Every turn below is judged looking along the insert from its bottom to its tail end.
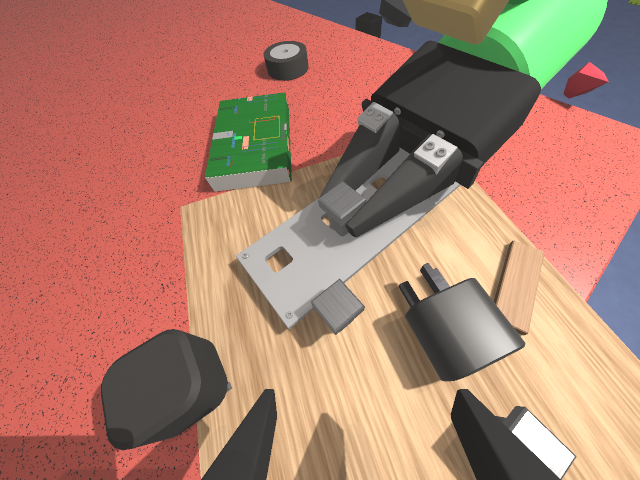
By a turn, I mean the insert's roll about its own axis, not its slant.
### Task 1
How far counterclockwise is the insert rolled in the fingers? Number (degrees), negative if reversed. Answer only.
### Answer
0
